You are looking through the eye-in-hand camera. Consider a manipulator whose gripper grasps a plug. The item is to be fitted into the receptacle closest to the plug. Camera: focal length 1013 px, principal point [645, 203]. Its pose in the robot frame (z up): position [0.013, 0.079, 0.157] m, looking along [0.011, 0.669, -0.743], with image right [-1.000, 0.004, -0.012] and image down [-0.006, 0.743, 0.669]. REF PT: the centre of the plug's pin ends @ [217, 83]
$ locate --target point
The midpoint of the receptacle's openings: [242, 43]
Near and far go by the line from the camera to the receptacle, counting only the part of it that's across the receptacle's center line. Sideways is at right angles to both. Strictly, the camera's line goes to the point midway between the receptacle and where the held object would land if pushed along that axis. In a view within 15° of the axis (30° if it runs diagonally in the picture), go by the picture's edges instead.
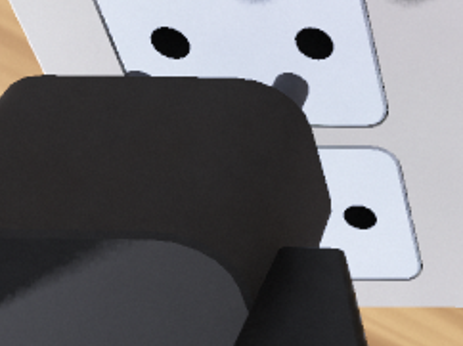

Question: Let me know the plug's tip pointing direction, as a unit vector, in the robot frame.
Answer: [0.00, 0.00, -1.00]
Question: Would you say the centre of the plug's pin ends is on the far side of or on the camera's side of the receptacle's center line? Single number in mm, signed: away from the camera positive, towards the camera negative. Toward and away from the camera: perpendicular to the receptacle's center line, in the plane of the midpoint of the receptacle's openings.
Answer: +1.2
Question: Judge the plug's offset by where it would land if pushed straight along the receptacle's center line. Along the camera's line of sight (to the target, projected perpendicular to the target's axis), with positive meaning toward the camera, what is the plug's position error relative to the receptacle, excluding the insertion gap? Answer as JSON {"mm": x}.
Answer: {"mm": -1.2}
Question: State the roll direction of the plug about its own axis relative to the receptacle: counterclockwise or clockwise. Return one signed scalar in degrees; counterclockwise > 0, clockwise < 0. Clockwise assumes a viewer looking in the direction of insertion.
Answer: -1
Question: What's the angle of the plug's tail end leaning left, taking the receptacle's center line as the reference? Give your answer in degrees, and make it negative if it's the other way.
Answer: 0
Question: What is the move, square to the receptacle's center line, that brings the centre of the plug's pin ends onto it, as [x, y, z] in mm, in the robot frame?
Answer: [-0.9, -0.8, 0.0]
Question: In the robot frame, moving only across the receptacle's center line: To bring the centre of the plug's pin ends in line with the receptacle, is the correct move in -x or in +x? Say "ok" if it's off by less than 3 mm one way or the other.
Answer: ok
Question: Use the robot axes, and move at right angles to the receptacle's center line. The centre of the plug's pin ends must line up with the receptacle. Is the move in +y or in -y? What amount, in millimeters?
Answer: -y, 0.8 mm
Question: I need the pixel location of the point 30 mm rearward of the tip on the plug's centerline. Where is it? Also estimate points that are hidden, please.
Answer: [123, 250]
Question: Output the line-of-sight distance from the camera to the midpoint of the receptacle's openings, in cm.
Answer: 14.5 cm
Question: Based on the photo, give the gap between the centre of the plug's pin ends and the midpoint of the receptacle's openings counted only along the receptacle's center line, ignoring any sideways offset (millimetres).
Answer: 7.9 mm
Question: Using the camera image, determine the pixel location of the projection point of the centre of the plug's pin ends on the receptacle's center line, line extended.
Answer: [223, 78]
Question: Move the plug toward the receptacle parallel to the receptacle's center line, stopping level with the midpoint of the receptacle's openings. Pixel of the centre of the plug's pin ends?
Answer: [237, 48]
